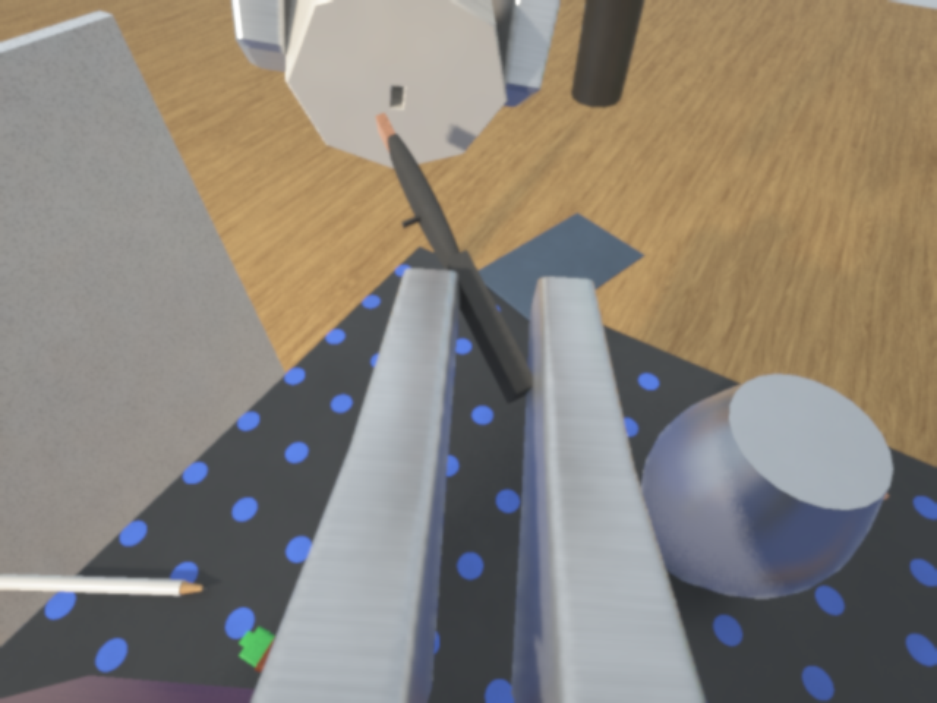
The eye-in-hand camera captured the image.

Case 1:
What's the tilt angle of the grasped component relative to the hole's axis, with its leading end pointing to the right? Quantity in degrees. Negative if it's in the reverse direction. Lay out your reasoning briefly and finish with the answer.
Leading end at [381, 122]
30 mm back along its center line: [468, 291]
If it were straight, that would be at [390, 299]
The difference has a component of 79.5 px to the right
At about 7.51 px/mm, that's 79.5 / 7.51 = 10.6 mm
Its rear end leans asin(10.6 / 30) = 21° that way, so its leading end points to the left
So: -21
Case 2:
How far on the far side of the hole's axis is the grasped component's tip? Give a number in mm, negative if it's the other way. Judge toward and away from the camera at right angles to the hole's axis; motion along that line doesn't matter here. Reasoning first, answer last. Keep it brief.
Leading end at [381, 122], hole at [397, 97]
Gap along the axis ≈ 6.3 mm
Pushed straight in, it lands at [379, 91]
Its miss has a component of 6.3 px nearer to the camera
Scale that way ≈ 5.45 px/mm
Offset = 6.3 / 5.45 = 1.2 mm
So: -1.2
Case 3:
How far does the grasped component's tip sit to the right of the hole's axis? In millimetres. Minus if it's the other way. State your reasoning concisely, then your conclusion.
Leading end at [381, 122], hole at [397, 97]
Gap along the axis ≈ 6.3 mm
Pushed straight in, it lands at [379, 91]
Its miss has a component of 17.4 px to the left
Scale that way ≈ 6.45 px/mm
Offset = 17.4 / 6.45 = 2.7 mm
So: -2.7
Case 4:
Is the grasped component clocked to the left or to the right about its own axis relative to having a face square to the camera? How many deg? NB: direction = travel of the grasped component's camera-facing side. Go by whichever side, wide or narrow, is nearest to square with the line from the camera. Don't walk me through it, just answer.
right, 12 degrees
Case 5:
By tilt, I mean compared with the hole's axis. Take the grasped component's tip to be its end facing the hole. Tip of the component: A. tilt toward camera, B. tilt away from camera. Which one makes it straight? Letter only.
B
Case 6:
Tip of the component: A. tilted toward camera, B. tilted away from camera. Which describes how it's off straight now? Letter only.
A
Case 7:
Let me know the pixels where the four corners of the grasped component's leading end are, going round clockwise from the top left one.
[374, 115], [384, 111], [387, 128], [378, 132]
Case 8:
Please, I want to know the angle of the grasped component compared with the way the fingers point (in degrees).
32 degrees
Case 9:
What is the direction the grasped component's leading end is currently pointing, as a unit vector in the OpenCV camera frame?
[-0.44, -0.87, 0.21]
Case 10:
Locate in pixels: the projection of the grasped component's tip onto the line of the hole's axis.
[399, 128]
